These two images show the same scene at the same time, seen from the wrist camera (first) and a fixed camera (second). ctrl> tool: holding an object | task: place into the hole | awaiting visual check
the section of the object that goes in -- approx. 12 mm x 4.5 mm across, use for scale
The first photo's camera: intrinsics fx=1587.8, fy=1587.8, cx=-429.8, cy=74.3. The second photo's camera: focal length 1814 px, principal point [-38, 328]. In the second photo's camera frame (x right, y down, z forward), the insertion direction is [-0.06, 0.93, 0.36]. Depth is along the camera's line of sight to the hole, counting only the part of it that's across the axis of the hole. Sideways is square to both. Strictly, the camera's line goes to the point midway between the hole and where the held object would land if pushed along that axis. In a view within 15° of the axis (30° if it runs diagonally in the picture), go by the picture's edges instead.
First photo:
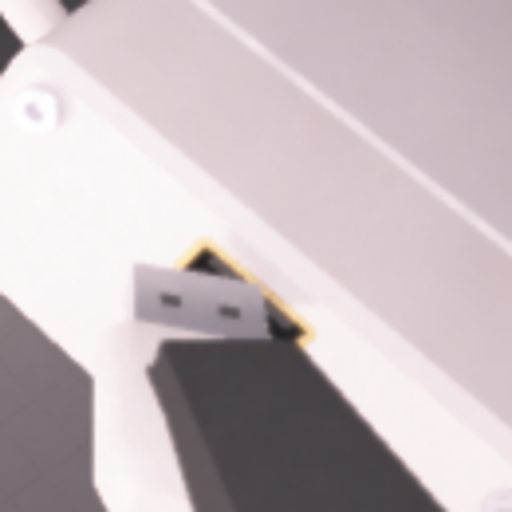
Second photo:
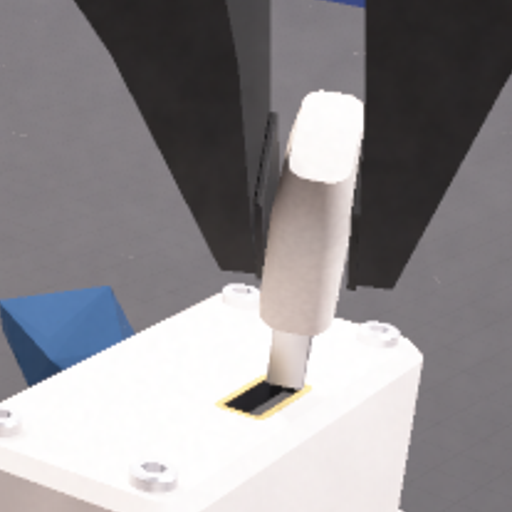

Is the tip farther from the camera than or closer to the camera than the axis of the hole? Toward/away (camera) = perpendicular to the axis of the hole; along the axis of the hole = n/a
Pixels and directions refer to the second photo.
farther
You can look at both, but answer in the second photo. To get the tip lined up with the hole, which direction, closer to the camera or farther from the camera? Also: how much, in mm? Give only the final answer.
3.5 mm closer
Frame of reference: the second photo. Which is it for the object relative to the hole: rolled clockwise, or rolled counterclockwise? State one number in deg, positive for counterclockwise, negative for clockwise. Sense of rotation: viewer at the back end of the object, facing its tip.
20.8
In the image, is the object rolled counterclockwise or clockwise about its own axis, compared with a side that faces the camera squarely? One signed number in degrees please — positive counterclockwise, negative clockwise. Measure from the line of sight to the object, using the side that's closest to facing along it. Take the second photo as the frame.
-2.3
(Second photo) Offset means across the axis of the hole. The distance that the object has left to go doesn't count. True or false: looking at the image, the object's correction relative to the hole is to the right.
False
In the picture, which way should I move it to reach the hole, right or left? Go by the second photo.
left
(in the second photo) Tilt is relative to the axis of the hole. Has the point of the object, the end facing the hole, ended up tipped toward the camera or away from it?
Away from it
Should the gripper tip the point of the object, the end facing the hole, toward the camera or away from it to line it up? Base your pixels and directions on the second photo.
Toward the camera
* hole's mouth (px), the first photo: [242, 300]
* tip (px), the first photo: [191, 289]
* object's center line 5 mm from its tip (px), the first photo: [194, 320]
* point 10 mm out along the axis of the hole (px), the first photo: [198, 350]
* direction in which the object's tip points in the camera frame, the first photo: [0.27, -0.48, 0.83]
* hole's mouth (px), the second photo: [264, 396]
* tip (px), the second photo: [292, 349]
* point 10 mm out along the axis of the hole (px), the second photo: [275, 316]
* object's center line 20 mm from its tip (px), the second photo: [311, 228]
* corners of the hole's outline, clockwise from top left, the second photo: [221, 405], [270, 376], [306, 387], [258, 417]
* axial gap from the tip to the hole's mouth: 4.9 mm
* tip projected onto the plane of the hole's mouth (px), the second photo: [286, 388]
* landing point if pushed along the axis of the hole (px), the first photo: [212, 266]
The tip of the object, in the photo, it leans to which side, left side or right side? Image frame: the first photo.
left
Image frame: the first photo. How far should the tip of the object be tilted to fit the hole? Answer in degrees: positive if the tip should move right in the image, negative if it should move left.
+25.0°
